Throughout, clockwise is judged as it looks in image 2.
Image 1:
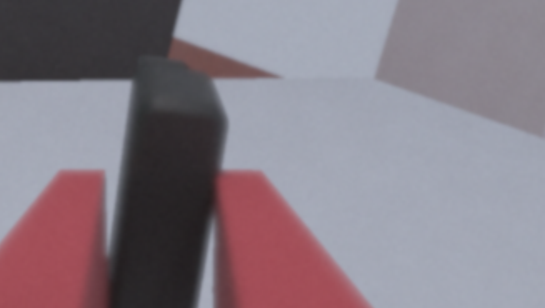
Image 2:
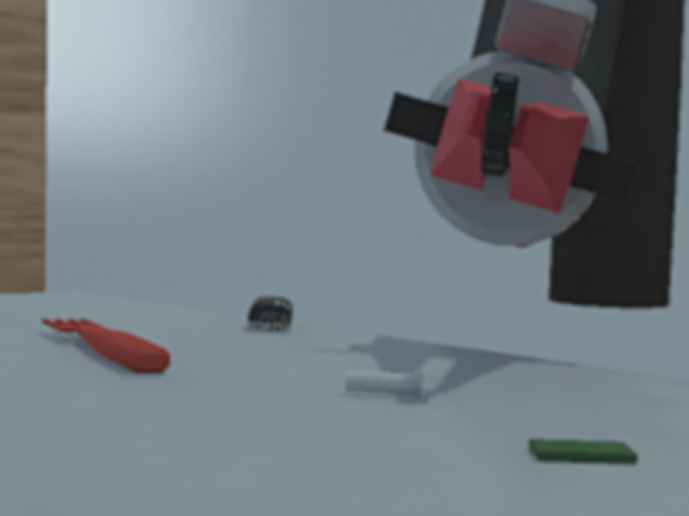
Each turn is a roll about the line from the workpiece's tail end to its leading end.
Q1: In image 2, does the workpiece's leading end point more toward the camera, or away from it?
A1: toward

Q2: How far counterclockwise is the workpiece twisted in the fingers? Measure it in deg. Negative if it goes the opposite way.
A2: 8

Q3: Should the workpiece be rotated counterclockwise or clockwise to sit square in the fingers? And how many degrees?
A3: clockwise, 8°
